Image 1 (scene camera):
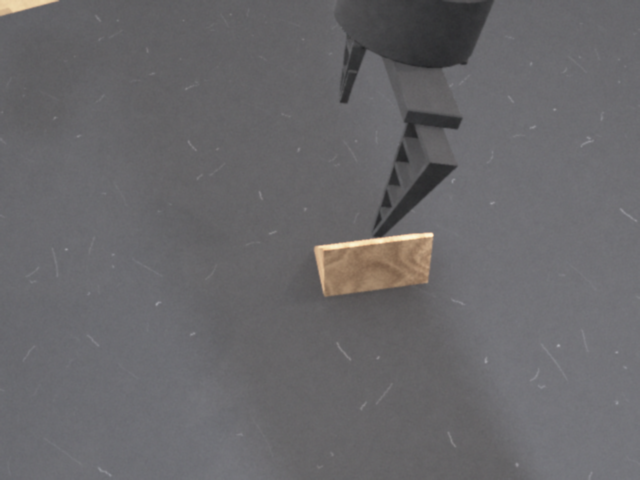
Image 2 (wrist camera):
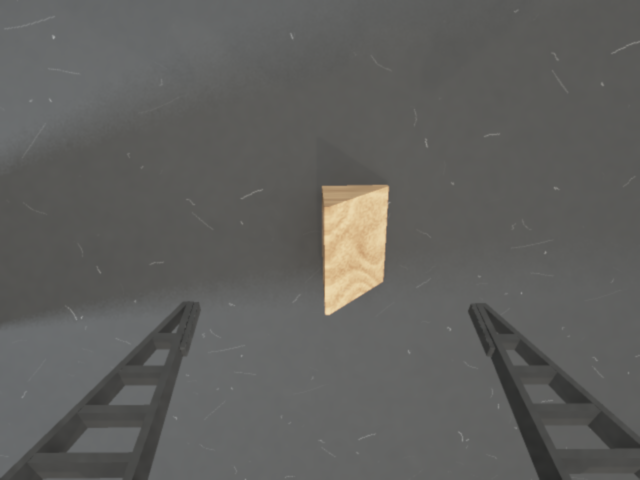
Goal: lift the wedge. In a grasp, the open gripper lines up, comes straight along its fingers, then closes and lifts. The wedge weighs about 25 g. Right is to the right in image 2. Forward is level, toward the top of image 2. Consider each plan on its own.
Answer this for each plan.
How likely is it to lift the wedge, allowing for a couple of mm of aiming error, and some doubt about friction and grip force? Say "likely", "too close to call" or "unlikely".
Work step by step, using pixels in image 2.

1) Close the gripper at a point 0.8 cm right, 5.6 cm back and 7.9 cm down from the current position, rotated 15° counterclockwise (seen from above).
Open fingertips: [263, 330] and [415, 296]
Their height above the table: 1.2 cm
Way in: clear.
Between the pads: nothing. They close 1.1 cm to the side of it.
Answer: unlikely

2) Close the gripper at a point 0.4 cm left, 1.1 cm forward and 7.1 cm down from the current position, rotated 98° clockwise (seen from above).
Open fingertips: [305, 288] and [334, 114]
Their height above the table: 2.0 cm
Way in: clear.
The fingers overlap it by 0.3 cm from their tips.
They meet a corner or a slope.
That's too steep for friction to hold.
Answer: unlikely
